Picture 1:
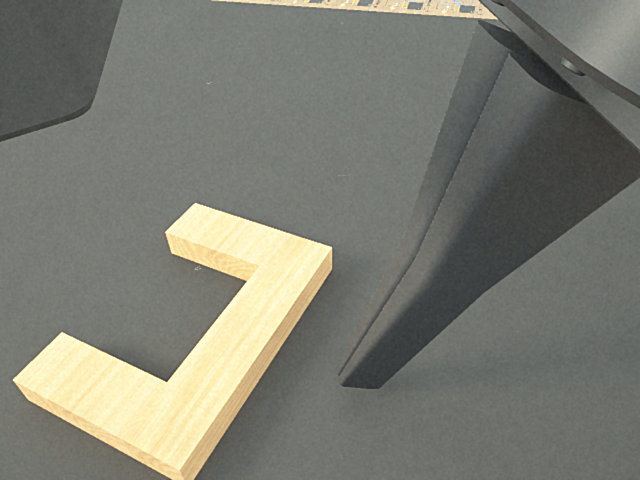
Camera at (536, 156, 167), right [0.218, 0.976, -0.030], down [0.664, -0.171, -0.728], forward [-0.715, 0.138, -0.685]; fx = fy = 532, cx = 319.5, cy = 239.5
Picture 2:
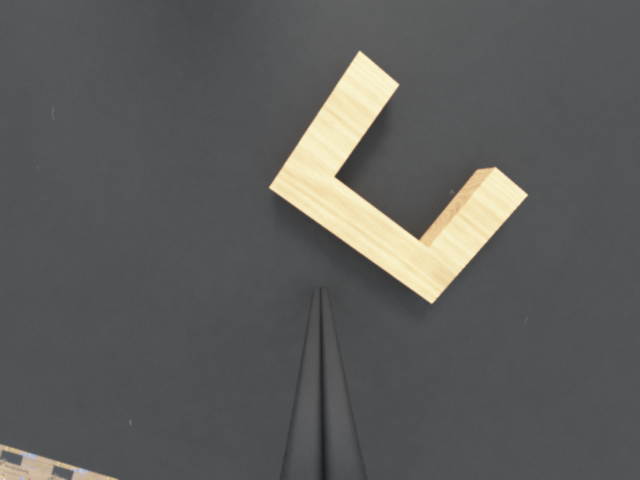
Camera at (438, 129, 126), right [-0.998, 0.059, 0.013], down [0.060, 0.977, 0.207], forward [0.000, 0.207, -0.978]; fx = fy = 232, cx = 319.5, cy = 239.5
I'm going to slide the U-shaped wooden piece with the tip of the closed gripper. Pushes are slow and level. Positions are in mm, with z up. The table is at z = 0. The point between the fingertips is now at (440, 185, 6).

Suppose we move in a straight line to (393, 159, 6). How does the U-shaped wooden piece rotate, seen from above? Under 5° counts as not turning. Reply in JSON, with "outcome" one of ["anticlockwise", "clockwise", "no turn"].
{"outcome": "anticlockwise"}
